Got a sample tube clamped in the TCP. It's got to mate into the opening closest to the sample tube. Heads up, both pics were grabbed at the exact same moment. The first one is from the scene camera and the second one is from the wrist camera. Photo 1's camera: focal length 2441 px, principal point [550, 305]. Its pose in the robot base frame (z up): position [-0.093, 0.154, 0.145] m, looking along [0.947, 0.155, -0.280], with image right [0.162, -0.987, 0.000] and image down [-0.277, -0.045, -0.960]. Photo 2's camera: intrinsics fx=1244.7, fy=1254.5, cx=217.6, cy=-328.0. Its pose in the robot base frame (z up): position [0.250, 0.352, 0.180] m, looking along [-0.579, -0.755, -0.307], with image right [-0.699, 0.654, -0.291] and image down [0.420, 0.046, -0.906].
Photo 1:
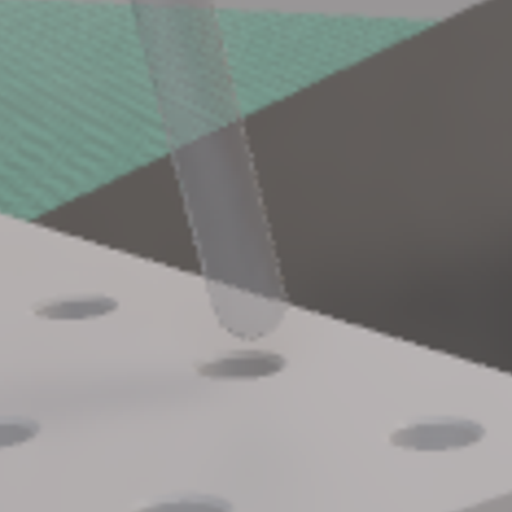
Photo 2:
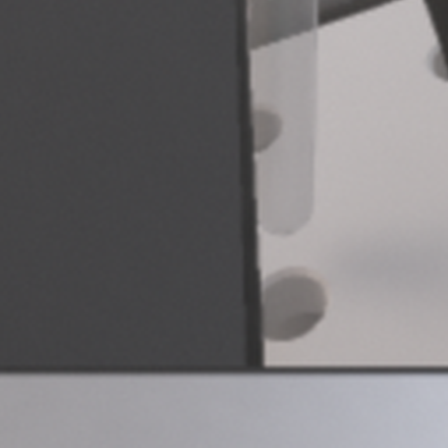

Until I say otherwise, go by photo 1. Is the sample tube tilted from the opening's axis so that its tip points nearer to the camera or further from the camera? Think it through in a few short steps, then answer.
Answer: If it were straight, the sample tube would be seen about 73° from end-on
It's seen about 59° from end-on
Its top leans 73 - 59 = 14° nearer to the camera, so its tip points further from the camera
So: Further

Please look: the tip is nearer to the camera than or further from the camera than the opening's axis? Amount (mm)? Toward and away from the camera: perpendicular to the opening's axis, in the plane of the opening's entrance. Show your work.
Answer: Photo 1: tip at [257, 332], opening at [239, 364]
Photo 2: tip at [280, 229], opening at [287, 303]
Let g be the gap along the axis, d the offset away from photo 1's camera, and s the offset to the right in photo 1
s ≈ 2.4 mm
In photo 1 it looks 3.8 mm out along the axis: 0.95 g + 0.3 d = 3.8
In photo 2 it looks 8.5 mm out along the axis: 0.72 g - 0.51 d + 0.47 s = 8.5
Solving: g = 5.9 mm, d = -6.1 mm
So: Nearer, 6.1 mm

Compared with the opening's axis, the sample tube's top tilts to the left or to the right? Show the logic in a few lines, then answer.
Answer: Tip at [257, 332]
30 mm back along its center line: [200, 113]
If it were straight, that would be at [249, 86]
The difference has a component of 48.7 px to the left
At about 8.74 px/mm, that's 48.7 / 8.74 = 5.6 mm
Its top leans asin(5.6 / 30) = 11° that way, so its tip points to the right
So: Left
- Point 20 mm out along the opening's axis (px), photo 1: [233, 207]
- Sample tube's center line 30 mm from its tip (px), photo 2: [283, 21]
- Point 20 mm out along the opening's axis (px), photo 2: [244, 182]
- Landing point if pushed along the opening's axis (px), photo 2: [292, 262]
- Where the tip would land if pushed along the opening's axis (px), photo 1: [259, 379]
